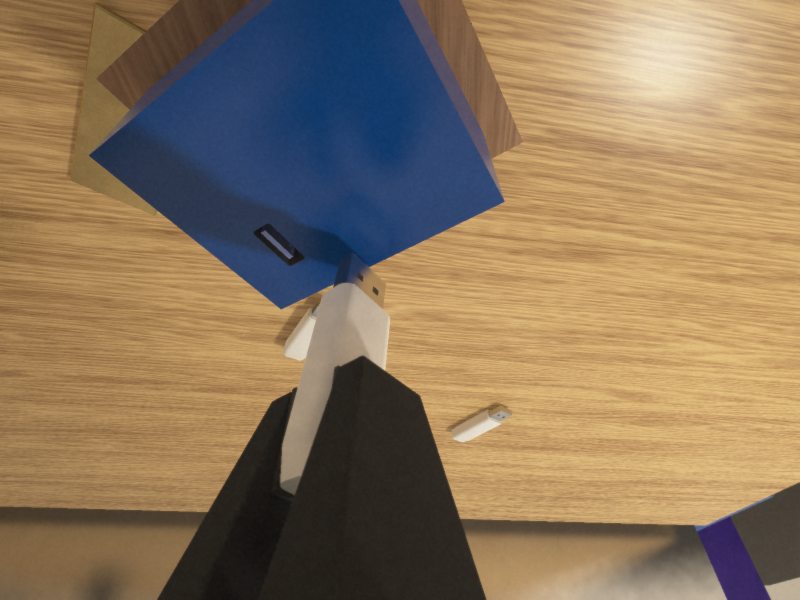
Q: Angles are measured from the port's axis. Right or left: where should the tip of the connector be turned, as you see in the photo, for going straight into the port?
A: left
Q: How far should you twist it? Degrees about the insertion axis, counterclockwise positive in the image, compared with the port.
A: -7.0
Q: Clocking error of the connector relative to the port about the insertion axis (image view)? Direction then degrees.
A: CCW 7.0 deg
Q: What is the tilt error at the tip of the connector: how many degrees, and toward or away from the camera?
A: 2.4° away from the camera
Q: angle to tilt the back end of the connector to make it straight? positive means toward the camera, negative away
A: -2.4°
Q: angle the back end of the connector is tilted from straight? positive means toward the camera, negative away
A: +2.4°
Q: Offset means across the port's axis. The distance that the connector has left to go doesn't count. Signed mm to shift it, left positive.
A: 20 mm
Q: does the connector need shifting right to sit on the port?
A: no
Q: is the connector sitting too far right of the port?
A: yes
